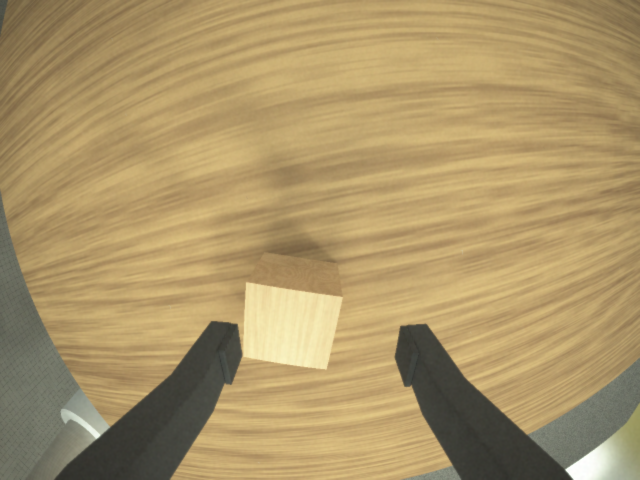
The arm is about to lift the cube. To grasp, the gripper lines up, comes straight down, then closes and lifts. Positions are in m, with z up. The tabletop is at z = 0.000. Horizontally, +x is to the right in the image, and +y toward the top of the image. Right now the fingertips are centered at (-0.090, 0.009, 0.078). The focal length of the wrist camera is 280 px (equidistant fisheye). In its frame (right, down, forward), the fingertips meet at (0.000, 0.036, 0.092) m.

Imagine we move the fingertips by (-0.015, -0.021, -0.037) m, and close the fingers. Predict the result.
It's held firmly, and lifts cleanly.
